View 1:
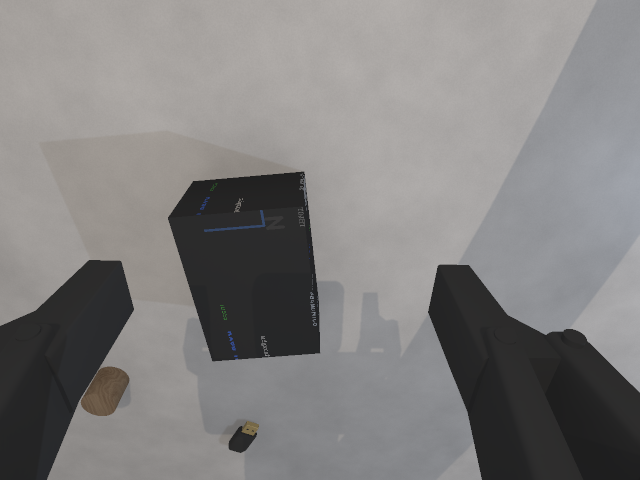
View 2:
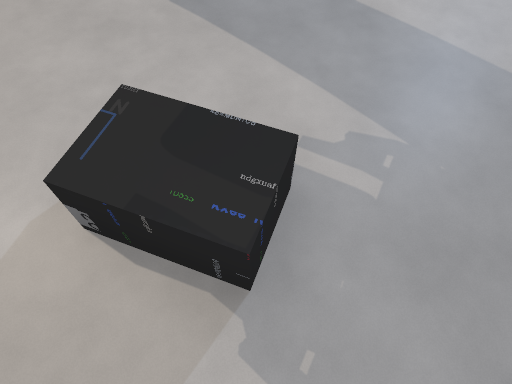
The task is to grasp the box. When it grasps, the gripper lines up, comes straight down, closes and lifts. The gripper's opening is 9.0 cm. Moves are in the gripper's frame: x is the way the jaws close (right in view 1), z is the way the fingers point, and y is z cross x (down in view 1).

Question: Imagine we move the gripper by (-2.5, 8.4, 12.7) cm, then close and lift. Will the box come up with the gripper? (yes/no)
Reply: yes

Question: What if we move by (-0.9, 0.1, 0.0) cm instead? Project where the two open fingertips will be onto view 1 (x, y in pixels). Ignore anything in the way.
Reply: (97, 289) and (401, 292)

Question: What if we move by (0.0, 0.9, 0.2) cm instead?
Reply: (137, 307) and (425, 309)

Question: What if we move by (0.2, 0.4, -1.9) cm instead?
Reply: (108, 341) and (454, 343)

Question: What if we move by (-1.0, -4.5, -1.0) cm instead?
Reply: (17, 142) and (433, 151)
